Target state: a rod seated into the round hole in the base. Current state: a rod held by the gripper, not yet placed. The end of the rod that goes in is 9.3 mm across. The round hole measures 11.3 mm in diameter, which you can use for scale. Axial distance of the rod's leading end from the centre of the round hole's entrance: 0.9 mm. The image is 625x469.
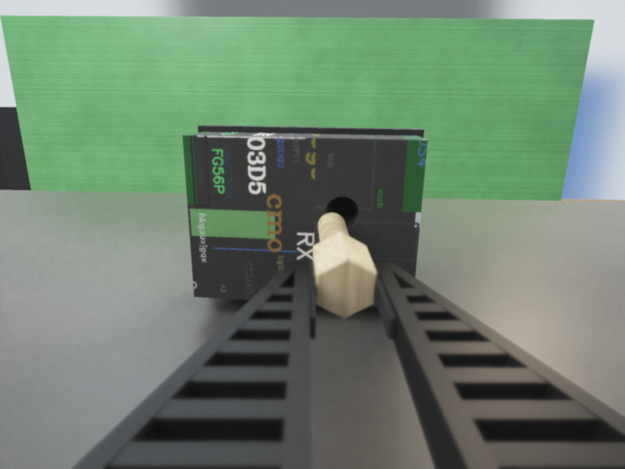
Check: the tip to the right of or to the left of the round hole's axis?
left
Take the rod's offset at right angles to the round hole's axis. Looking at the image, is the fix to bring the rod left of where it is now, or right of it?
The fix is to bring it right.
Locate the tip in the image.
(331, 225)
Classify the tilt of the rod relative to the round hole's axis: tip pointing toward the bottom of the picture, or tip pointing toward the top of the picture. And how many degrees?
up, 5 degrees
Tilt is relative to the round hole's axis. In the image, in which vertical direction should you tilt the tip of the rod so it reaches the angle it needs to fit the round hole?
Down
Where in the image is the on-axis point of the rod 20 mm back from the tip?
(336, 249)
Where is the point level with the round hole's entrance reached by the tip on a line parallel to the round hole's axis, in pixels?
(331, 224)
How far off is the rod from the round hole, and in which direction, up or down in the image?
4.1 mm down
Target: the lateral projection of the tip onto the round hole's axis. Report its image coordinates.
(342, 214)
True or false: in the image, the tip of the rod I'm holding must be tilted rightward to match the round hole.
True
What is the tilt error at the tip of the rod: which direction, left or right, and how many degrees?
Left, 7°
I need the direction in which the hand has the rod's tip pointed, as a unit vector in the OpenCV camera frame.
[-0.03, -0.36, 0.93]
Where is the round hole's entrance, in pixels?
(342, 213)
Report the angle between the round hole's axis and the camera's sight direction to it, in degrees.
14 degrees
